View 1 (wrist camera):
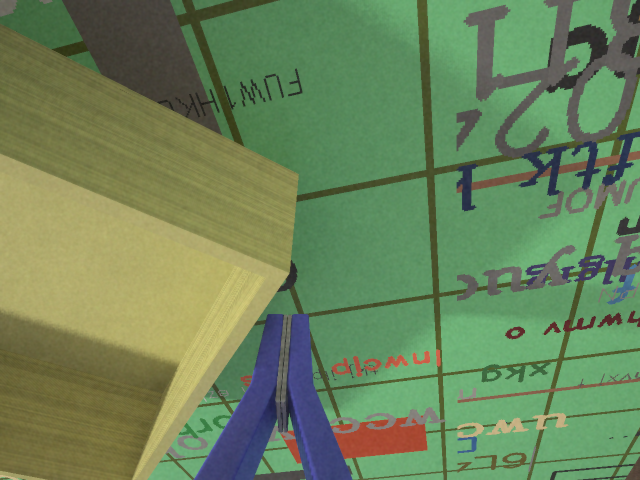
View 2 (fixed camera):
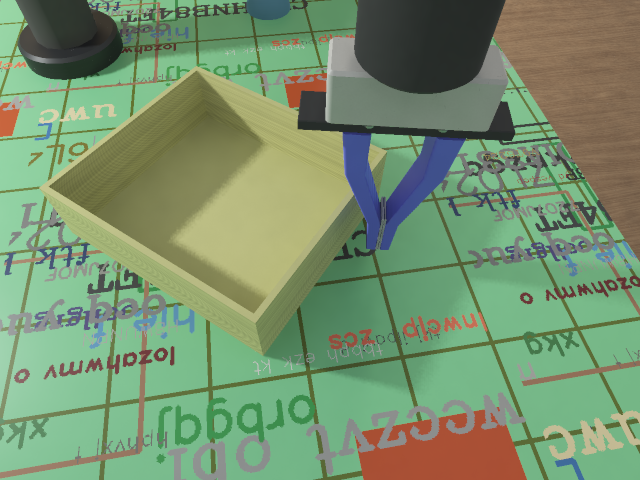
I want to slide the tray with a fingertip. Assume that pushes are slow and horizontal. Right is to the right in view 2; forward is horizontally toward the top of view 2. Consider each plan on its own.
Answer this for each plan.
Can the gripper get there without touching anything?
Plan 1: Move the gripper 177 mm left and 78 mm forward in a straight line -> No.
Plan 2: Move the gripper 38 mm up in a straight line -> Yes.
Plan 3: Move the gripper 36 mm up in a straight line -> Yes.
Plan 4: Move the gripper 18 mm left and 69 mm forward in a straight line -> No.
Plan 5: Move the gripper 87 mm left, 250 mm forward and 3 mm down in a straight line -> No.
